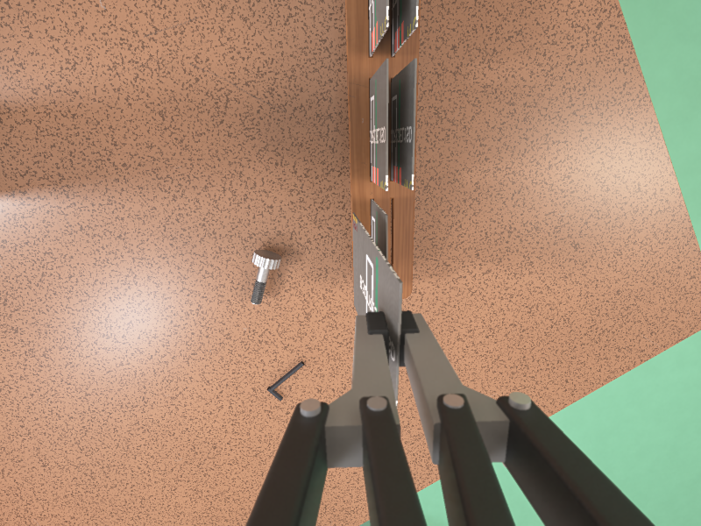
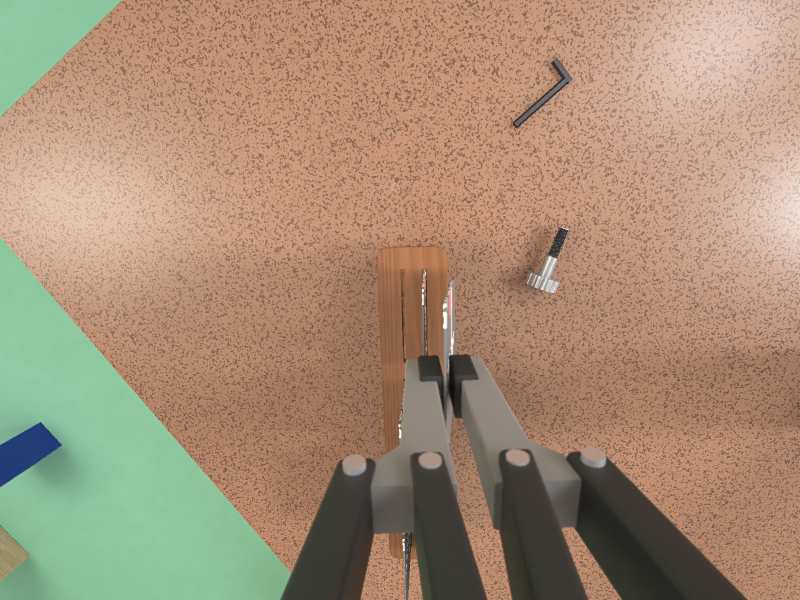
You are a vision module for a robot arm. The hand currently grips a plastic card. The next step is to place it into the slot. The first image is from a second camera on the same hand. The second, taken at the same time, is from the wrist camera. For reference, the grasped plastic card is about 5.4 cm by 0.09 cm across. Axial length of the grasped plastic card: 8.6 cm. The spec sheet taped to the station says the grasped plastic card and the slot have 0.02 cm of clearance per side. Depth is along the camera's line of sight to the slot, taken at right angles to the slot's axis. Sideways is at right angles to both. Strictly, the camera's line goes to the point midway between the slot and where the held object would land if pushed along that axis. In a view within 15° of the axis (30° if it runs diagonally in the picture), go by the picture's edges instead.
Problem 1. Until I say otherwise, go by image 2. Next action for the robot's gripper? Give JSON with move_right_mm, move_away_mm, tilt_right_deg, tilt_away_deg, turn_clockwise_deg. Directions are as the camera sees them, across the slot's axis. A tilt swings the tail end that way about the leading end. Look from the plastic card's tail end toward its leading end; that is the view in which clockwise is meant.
{"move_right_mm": -26.5, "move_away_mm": 2.3, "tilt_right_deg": 5, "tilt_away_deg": 5, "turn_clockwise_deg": 0}
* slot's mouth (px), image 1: x=391, y=242
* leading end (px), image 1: x=353, y=260
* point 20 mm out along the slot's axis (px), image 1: x=397, y=250
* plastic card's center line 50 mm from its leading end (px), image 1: x=374, y=304
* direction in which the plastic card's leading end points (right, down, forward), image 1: [-0.17, -0.40, 0.90]
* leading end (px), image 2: x=453, y=331
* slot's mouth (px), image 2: x=403, y=317
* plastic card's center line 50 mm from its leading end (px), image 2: x=449, y=359
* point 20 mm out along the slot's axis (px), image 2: x=401, y=327
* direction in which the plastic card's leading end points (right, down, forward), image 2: [0.15, -0.17, 0.97]
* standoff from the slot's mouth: 31 mm
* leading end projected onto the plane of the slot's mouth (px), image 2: x=450, y=314
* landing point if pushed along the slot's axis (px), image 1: x=349, y=246
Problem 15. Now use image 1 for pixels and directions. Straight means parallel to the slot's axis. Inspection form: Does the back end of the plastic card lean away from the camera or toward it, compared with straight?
The back end leans 6° away from the camera.
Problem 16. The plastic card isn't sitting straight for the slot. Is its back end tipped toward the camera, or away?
Away
